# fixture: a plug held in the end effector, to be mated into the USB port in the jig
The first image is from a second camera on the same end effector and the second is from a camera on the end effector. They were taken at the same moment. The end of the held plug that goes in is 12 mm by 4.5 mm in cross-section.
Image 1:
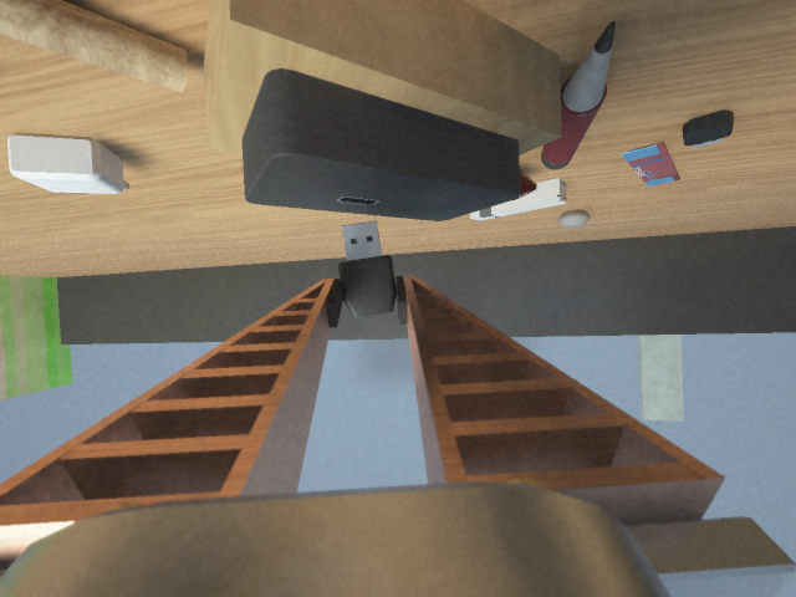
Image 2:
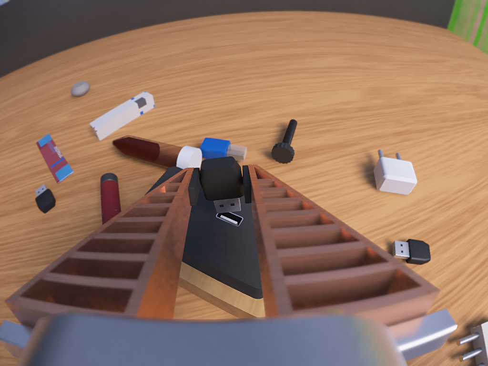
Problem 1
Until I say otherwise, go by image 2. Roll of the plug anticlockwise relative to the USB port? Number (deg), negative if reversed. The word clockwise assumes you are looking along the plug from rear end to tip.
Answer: +30
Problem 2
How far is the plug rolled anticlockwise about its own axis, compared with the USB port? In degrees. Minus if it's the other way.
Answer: +30
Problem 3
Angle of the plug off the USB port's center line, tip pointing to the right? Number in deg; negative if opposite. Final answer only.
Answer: +6
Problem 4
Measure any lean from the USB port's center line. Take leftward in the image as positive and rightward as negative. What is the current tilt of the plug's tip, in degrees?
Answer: -6°
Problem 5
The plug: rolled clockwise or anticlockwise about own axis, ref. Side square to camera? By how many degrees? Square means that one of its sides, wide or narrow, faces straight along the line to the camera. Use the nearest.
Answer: clockwise, 10 degrees
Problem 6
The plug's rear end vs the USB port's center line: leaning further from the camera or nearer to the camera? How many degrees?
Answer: further, 4 degrees
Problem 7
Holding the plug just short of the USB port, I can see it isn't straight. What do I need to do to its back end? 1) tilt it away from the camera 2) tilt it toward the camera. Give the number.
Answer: 2
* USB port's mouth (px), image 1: (358, 200)
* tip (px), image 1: (359, 223)
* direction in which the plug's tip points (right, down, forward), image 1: [-0.14, -0.99, -0.09]
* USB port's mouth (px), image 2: (229, 217)
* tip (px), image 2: (228, 208)
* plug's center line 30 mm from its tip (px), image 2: (218, 164)
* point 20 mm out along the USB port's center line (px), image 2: (227, 193)
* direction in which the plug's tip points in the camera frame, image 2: [0.11, 0.69, 0.72]
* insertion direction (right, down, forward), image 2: [0.00, 0.64, 0.77]
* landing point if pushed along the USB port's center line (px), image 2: (229, 217)
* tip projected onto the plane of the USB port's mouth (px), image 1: (358, 200)
